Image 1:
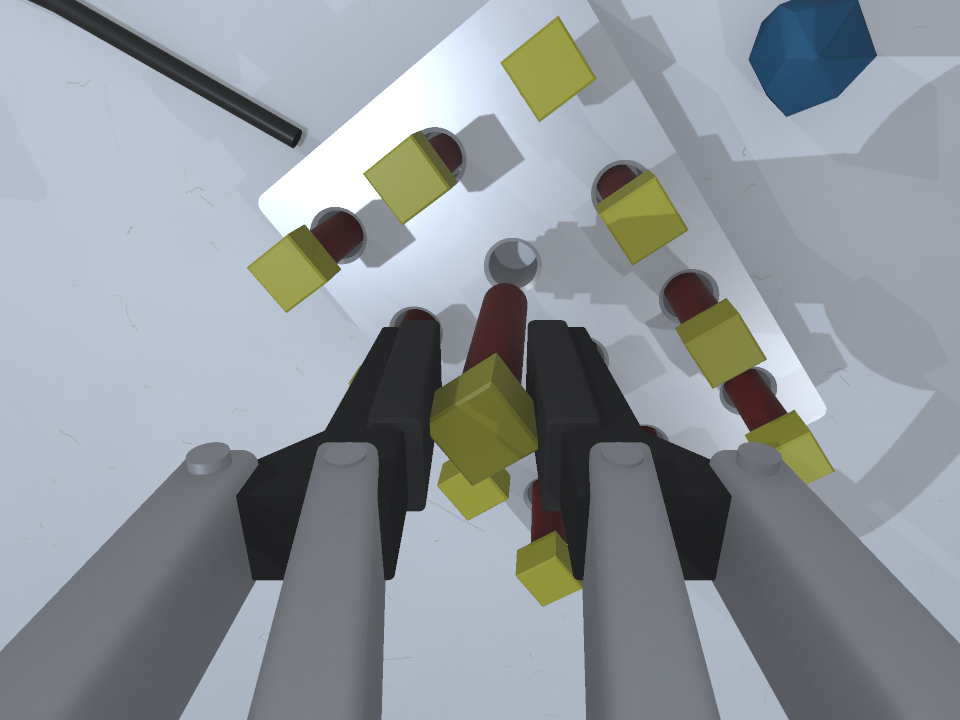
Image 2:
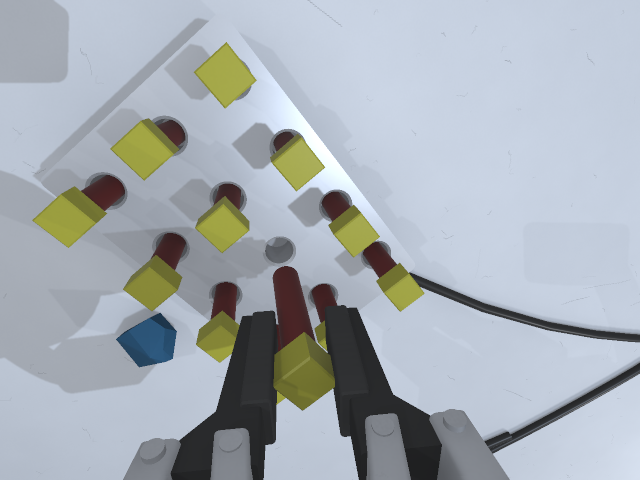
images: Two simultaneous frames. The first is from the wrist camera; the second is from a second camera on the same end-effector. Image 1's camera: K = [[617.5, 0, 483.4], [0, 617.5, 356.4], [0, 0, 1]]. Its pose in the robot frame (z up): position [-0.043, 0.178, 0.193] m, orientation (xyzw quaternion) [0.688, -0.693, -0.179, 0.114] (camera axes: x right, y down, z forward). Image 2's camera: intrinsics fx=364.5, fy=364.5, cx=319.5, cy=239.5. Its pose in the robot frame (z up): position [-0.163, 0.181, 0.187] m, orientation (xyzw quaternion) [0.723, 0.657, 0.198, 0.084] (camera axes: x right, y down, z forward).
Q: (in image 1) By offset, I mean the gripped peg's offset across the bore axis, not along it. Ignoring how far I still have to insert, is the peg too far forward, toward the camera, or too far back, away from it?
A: It's too far back.
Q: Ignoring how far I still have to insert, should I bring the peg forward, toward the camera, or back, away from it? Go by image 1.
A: I should bring it forward.
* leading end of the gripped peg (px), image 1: [505, 304]
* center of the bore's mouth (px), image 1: [512, 266]
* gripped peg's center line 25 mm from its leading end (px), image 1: [497, 346]
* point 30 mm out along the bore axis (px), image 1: [506, 302]
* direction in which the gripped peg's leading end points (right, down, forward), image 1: [0.09, -0.41, 0.91]
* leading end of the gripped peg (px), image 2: [285, 277]
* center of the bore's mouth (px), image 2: [279, 251]
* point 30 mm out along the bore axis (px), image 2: [285, 282]
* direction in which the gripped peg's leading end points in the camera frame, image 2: [-0.18, -0.38, 0.91]
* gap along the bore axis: 28.3 mm
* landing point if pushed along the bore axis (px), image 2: [280, 249]
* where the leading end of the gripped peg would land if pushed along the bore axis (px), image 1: [510, 270]
